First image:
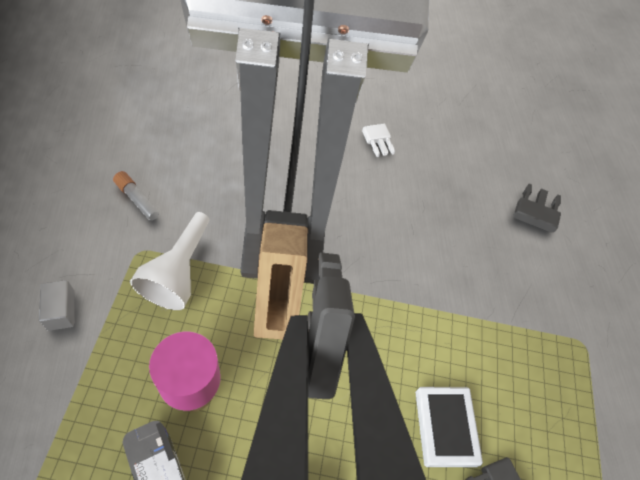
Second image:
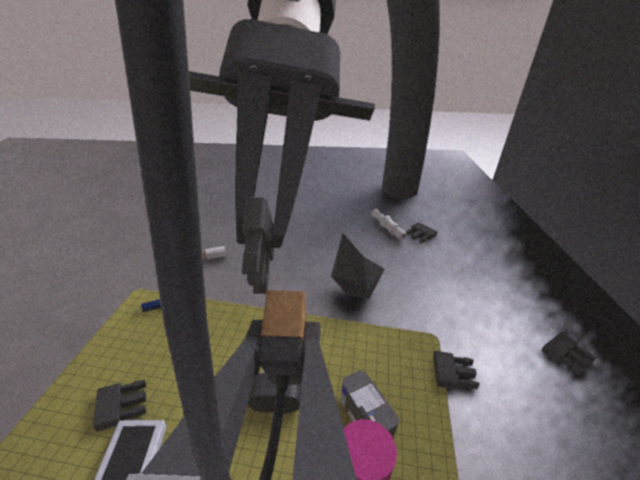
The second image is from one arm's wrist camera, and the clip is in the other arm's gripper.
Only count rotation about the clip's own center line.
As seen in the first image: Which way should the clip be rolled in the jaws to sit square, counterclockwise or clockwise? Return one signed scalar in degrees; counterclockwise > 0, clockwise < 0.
11

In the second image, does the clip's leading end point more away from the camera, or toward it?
toward

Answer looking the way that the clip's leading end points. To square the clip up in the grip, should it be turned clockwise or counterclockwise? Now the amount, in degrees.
11 degrees counterclockwise

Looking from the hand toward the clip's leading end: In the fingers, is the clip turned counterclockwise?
no

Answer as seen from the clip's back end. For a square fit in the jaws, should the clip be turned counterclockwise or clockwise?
counterclockwise
